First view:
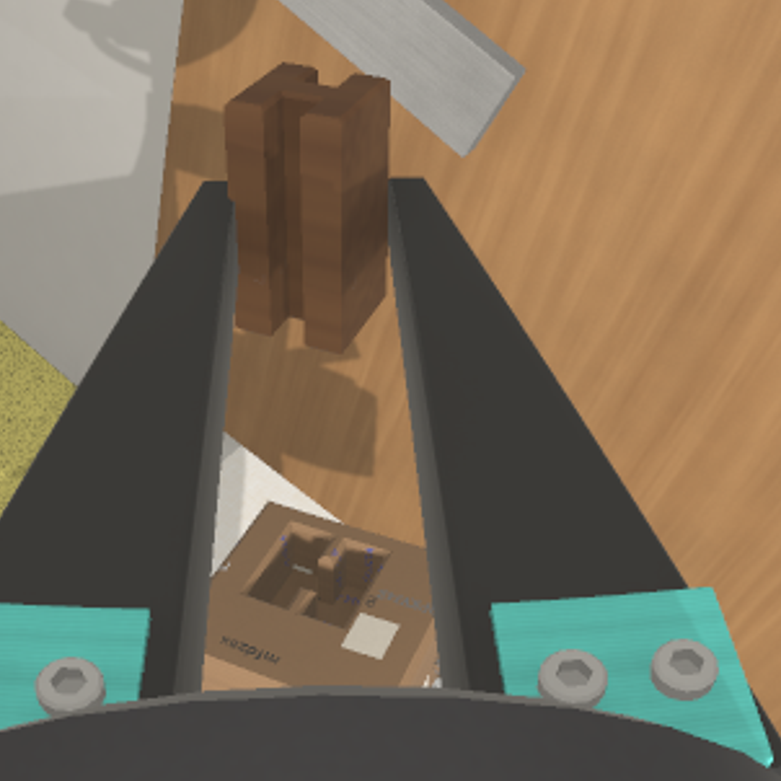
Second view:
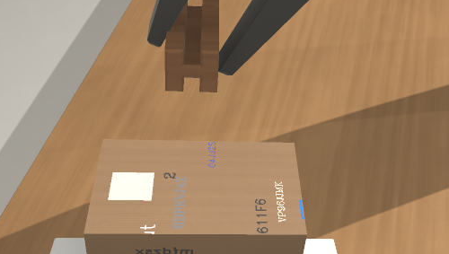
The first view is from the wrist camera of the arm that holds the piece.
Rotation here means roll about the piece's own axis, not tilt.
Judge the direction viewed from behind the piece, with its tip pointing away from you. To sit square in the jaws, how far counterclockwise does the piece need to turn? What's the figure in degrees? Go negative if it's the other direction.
+25.4
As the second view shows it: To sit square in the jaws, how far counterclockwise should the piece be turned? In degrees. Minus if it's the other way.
-25.4
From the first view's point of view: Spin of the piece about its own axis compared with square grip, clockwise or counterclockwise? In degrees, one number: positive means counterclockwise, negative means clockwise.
-25.4
